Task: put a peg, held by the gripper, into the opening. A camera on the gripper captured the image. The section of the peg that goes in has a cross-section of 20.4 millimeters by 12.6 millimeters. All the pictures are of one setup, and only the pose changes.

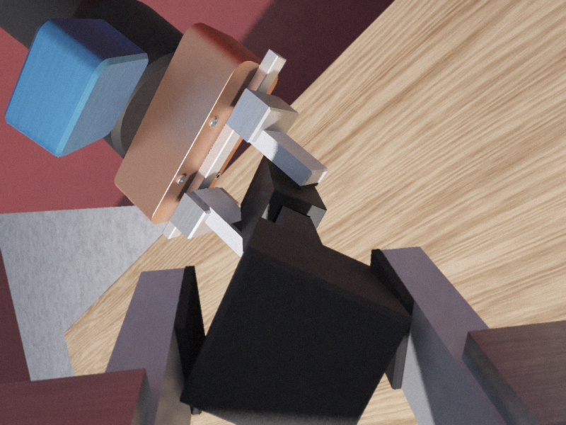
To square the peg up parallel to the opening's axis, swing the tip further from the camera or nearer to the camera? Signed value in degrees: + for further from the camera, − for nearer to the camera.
-18

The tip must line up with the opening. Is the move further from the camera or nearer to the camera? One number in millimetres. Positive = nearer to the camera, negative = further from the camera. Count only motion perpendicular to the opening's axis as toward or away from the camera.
-1.7
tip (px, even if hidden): [286, 233]
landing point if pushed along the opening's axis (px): [285, 228]
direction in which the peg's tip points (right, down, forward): [0.00, -0.15, 0.99]

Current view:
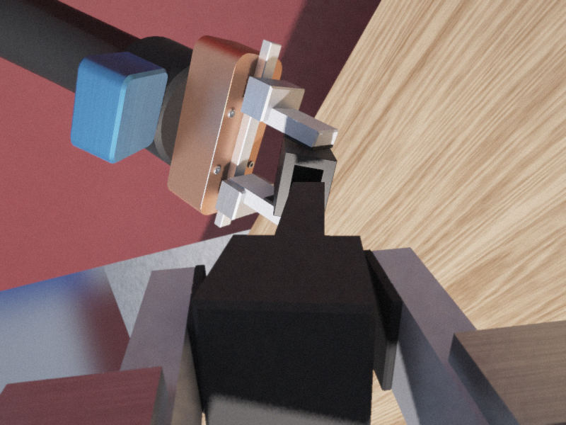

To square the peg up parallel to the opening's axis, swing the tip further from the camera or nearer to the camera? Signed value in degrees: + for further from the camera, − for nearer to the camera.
-5

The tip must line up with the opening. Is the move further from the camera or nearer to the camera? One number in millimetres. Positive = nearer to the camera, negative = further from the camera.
-2.3
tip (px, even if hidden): [309, 206]
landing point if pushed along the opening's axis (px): [304, 184]
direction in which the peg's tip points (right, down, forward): [0.10, -0.30, 0.95]

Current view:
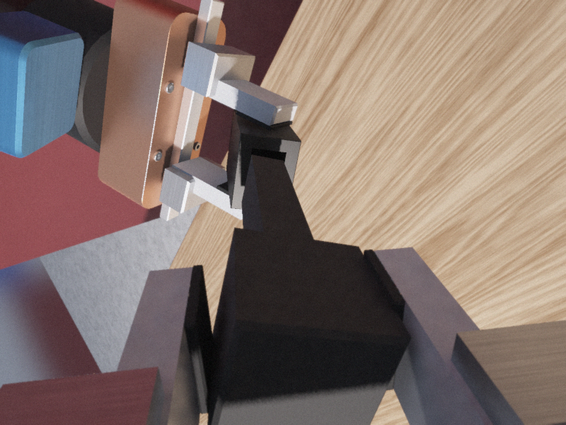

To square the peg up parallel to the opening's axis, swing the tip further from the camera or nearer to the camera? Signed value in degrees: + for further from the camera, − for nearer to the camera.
-1

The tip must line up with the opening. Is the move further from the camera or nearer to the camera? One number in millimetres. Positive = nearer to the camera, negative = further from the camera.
-0.7
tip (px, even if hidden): [261, 181]
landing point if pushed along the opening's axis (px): [260, 175]
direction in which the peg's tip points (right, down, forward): [-0.12, -0.43, 0.89]

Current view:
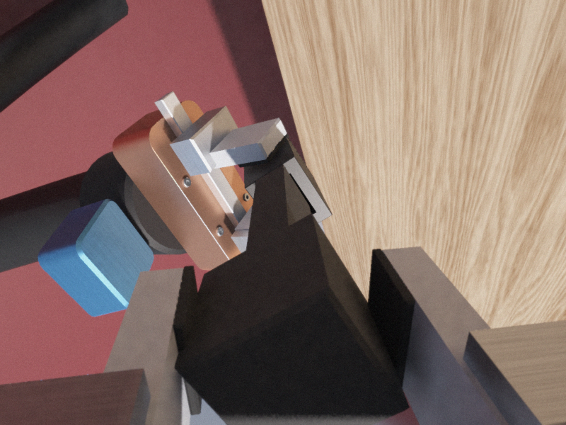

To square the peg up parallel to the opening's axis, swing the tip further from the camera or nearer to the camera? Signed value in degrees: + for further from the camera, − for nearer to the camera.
-4

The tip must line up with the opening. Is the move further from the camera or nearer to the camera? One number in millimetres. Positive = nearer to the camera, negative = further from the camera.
-7.9
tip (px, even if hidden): [282, 192]
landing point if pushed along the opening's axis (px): [281, 186]
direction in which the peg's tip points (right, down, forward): [-0.02, -0.37, 0.93]

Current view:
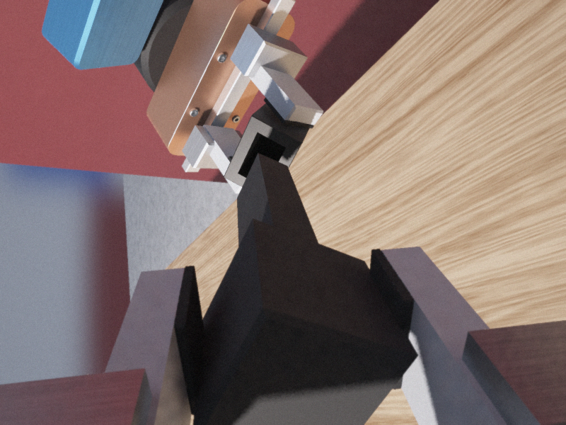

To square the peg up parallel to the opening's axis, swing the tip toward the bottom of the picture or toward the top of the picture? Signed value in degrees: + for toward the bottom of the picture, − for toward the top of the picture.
0

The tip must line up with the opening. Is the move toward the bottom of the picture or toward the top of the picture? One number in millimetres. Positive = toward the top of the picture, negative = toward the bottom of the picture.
1.3
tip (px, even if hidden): [261, 181]
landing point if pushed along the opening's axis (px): [272, 164]
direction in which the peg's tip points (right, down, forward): [-0.12, -0.43, 0.89]

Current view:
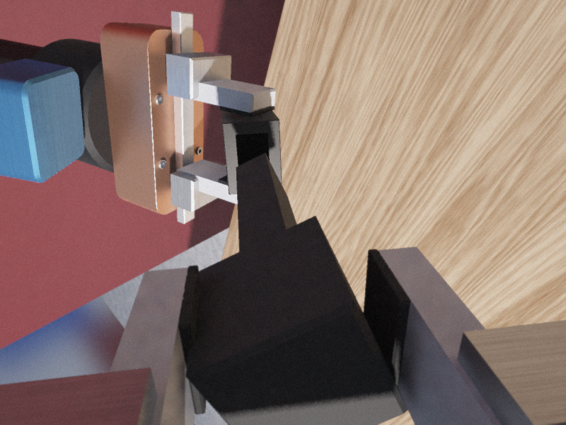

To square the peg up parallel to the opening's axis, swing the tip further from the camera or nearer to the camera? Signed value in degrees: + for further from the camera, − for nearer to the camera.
3

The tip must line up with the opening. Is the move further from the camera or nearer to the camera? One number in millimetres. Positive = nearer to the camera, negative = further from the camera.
4.0
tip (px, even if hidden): [262, 181]
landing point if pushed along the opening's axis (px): [257, 166]
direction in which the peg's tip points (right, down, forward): [-0.12, -0.43, 0.89]

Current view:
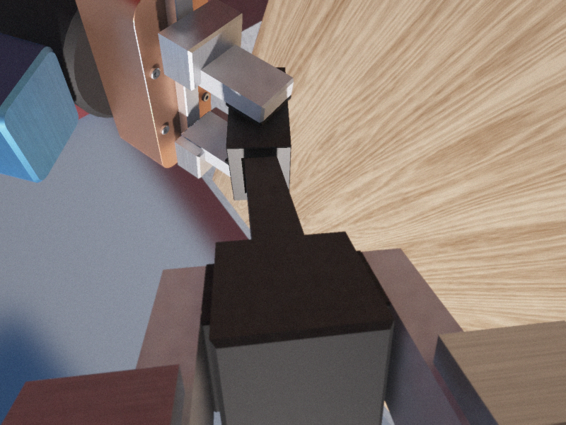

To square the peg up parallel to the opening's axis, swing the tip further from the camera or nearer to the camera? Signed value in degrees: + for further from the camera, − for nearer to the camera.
-29

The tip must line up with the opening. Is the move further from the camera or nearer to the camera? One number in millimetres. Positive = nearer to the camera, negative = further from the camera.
-3.3
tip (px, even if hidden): [261, 181]
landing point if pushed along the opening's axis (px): [261, 170]
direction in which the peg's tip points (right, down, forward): [-0.12, -0.43, 0.89]

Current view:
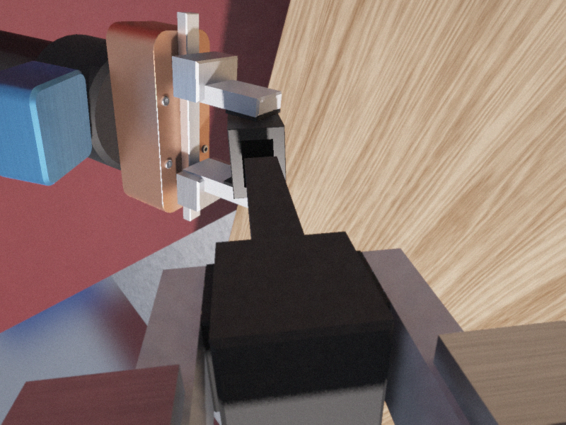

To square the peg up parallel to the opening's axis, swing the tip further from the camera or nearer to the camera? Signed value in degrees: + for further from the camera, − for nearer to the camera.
0

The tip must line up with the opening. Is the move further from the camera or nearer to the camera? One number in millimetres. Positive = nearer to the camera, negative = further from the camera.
0.0
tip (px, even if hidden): [261, 181]
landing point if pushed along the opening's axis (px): [258, 163]
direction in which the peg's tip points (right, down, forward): [-0.12, -0.43, 0.89]
